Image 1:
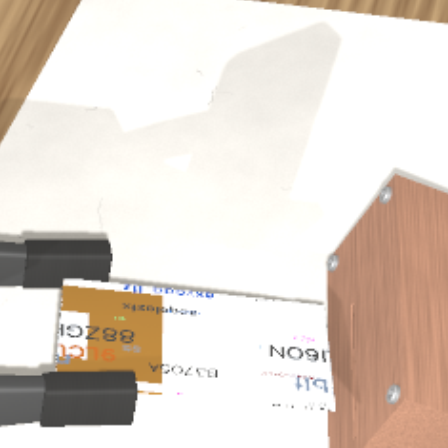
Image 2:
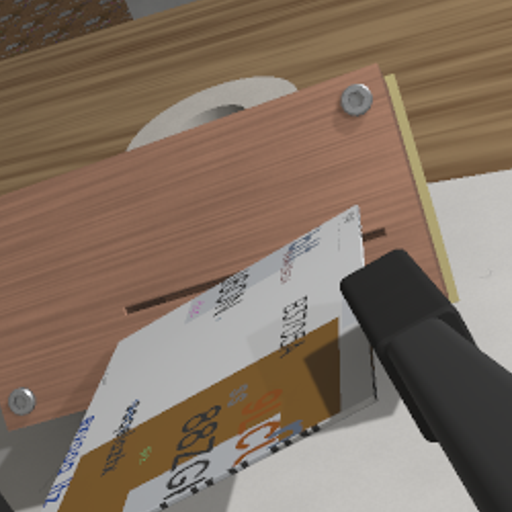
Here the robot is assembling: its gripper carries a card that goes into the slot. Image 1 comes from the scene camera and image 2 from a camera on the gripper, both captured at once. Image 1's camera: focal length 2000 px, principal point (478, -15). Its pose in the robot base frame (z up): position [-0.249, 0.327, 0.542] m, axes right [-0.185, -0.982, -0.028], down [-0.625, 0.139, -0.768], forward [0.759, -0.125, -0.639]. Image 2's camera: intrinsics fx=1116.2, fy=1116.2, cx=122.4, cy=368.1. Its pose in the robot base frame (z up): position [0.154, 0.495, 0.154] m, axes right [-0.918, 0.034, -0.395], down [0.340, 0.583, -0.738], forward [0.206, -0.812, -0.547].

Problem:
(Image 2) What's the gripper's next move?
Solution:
Tilt the card's tail end 6° left and 15° up in the image, pivoting on its leading end. Turn it 13° clockwise, as seen from its tail end. Move the card 2 mm right. Then slide it straight in.
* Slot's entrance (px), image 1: (353, 368)
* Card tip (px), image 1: (329, 356)
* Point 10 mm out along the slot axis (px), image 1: (326, 359)
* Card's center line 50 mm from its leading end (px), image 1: (174, 340)
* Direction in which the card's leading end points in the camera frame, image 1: [0.97, 0.14, 0.22]
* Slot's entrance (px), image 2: (250, 273)
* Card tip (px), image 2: (234, 277)
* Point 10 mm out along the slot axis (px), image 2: (241, 275)
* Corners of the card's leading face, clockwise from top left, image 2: (124, 338), (350, 207), (352, 211), (127, 341)
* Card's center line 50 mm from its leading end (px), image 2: (208, 381)
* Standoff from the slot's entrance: 9 mm
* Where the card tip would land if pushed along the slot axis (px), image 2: (242, 275)
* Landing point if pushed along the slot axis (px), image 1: (353, 364)
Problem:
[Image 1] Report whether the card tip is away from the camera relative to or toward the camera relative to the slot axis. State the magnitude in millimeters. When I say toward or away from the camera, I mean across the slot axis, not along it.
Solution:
Away, 1 mm
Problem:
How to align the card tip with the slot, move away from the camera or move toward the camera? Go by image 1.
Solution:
Toward
